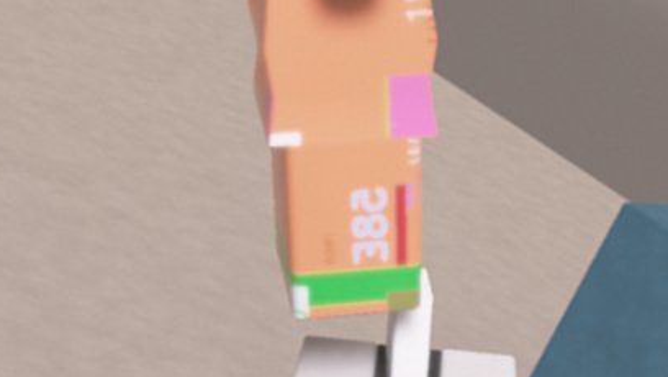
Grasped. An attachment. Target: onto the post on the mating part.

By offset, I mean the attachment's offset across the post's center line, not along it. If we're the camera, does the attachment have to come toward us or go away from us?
away from us
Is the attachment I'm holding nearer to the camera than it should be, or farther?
It's nearer than it should be.
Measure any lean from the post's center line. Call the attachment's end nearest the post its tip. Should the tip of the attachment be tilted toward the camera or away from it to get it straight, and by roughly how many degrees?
Toward the camera, 3°
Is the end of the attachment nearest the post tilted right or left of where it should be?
right
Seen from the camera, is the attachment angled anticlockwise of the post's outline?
Yes
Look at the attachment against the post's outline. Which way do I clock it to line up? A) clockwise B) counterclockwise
A
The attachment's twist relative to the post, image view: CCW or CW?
CCW
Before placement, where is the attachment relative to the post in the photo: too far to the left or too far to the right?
It's too far to the left.
